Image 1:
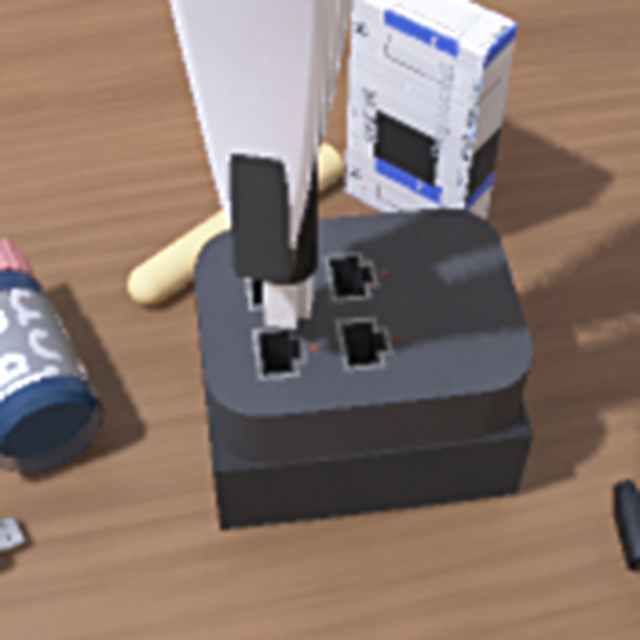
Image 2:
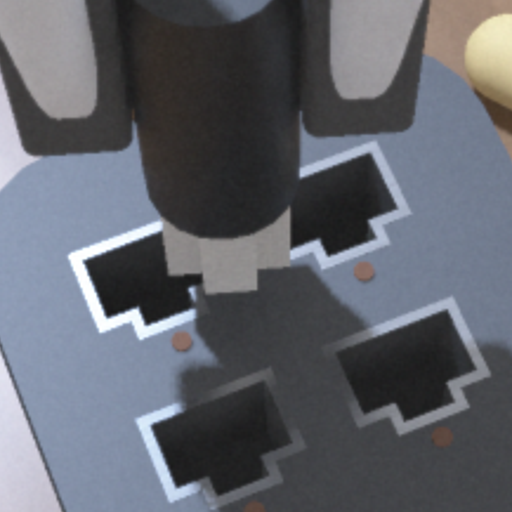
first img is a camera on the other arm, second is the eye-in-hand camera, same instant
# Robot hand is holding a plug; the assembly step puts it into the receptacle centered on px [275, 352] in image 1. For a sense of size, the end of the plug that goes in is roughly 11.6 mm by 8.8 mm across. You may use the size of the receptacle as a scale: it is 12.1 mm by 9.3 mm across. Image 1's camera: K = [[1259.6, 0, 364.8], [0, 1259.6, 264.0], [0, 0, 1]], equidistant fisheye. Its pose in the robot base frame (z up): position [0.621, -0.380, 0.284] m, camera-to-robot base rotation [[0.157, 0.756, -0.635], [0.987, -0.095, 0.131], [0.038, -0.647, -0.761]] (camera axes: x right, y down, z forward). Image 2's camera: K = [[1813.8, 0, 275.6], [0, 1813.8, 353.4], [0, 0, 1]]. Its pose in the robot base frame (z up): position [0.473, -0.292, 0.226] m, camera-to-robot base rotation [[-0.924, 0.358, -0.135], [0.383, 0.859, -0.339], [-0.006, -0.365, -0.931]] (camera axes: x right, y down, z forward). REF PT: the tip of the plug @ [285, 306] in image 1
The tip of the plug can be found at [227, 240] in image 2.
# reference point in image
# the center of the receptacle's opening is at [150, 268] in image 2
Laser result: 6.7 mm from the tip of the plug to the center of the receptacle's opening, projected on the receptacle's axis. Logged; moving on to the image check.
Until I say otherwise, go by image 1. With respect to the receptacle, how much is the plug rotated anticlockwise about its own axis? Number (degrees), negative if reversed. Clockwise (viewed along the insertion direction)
-18

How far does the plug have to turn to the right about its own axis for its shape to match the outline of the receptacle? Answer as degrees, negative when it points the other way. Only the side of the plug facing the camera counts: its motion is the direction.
+18

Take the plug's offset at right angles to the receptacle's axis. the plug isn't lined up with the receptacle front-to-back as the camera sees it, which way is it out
back, away from the camera

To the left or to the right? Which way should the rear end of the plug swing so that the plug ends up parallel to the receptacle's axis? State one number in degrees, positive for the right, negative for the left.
+1

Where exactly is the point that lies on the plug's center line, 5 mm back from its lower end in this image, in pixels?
[284, 292]

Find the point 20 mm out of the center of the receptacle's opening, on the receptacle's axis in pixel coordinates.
[273, 295]

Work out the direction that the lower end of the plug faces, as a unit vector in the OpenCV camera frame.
[-0.03, 0.65, 0.76]

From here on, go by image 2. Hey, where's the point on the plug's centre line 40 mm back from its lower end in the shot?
[209, 12]

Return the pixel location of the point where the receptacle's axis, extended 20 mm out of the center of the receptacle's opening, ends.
[134, 177]

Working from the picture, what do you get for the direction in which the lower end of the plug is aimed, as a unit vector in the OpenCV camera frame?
[0.01, 0.38, 0.93]

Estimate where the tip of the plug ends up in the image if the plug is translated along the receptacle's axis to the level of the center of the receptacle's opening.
[229, 269]

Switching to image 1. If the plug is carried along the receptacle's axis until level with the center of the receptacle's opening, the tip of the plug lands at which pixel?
[285, 325]

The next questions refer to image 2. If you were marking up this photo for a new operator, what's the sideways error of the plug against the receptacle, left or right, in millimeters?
Right, 8 mm

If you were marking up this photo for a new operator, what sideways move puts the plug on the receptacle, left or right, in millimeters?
Left, 8 mm

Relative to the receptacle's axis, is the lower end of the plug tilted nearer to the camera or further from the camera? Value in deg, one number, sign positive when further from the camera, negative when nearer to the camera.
-1
